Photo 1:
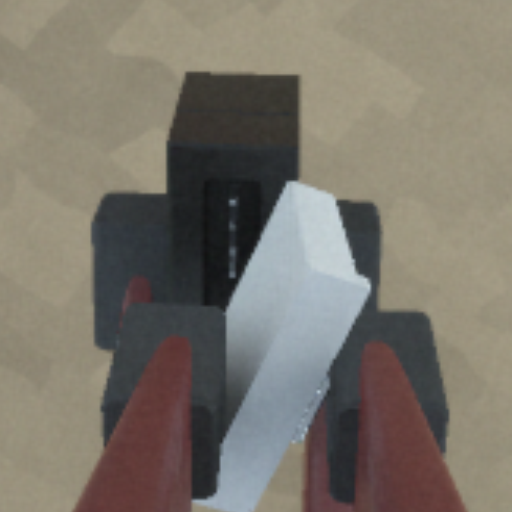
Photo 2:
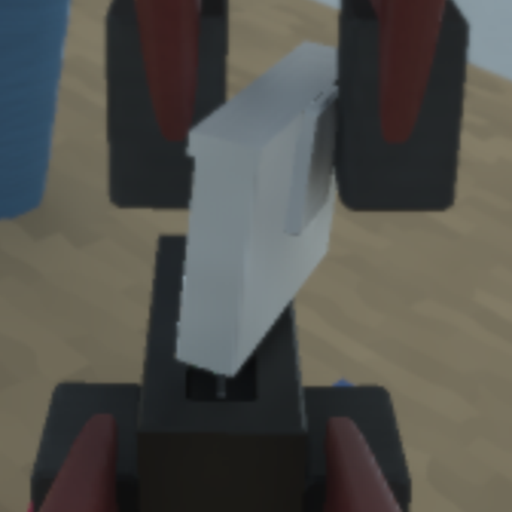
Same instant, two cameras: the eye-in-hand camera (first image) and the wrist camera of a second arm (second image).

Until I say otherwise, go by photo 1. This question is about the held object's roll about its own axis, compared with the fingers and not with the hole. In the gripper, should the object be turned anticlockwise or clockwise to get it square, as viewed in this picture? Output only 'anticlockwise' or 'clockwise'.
anticlockwise

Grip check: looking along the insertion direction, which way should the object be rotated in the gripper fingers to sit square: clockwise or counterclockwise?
Counterclockwise

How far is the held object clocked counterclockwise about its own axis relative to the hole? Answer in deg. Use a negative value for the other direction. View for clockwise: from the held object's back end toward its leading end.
-22

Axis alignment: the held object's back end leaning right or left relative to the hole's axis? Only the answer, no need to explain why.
Right

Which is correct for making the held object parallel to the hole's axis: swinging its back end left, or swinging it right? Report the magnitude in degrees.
Left, 5°

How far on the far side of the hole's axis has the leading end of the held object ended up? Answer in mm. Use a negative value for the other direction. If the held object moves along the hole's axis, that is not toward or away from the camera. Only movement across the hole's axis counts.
-1.3

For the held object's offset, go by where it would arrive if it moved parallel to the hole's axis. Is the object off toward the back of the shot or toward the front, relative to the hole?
Toward the front
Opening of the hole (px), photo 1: [231, 293]
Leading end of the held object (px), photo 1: [261, 290]
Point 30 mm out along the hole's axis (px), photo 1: [215, 454]
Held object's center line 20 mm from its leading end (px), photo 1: [276, 392]
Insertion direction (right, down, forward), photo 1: [-0.03, -0.27, 0.96]
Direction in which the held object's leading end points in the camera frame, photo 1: [-0.12, -0.28, 0.95]
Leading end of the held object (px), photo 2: [257, 302]
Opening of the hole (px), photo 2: [222, 317]
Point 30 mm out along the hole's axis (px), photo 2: [226, 8]
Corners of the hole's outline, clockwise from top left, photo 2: [193, 249], [252, 250], [258, 402], [185, 401]
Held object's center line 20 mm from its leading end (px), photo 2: [284, 105]
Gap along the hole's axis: 1.1 mm
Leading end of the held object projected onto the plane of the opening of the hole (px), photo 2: [257, 312]
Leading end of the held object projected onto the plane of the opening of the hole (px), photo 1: [262, 285]

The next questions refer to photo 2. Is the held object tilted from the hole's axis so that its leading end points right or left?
Left

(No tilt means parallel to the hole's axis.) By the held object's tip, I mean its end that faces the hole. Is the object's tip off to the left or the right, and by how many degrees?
The left, 5°
